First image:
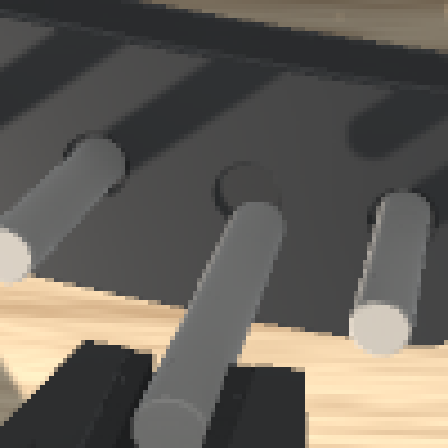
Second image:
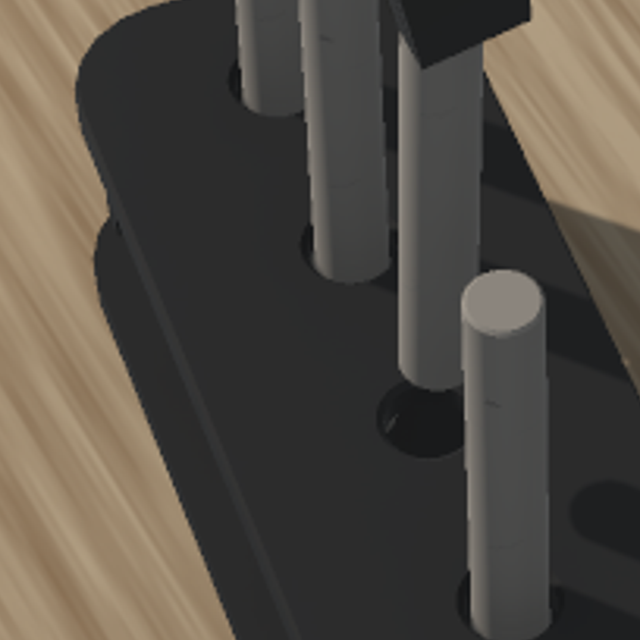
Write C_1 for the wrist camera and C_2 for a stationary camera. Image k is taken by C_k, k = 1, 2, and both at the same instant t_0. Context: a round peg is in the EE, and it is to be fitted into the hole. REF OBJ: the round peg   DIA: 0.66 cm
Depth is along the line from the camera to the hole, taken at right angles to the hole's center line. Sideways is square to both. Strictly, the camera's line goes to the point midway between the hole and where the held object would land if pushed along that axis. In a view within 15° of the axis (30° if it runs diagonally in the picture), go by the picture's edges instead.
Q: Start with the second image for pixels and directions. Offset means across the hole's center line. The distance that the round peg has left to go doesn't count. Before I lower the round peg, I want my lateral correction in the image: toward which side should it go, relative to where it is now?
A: The left.

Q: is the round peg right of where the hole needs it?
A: yes

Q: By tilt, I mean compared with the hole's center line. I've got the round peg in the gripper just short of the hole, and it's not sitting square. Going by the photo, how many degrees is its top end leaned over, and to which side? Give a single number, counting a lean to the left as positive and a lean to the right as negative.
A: -2°

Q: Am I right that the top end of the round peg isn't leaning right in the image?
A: No

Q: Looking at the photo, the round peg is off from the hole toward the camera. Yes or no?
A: Yes

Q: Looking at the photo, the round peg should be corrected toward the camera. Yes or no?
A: No
